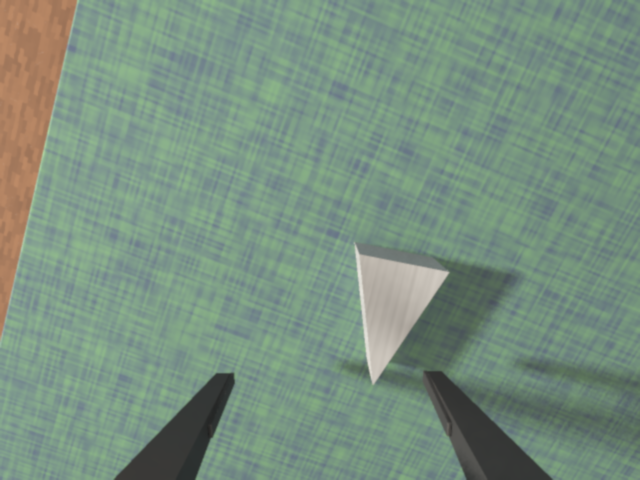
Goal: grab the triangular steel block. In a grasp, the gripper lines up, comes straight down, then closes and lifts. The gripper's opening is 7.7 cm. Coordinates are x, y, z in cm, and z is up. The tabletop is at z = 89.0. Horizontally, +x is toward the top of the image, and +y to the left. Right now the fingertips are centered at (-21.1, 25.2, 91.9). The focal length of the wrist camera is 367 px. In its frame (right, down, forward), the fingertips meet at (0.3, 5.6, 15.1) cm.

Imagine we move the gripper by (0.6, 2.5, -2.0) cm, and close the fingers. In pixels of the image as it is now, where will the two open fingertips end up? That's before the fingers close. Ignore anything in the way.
(191, 339) and (358, 338)

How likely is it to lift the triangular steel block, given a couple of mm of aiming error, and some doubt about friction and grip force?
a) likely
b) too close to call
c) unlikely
c

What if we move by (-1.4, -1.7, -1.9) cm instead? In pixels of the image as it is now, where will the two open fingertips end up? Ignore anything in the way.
(282, 381) and (446, 379)
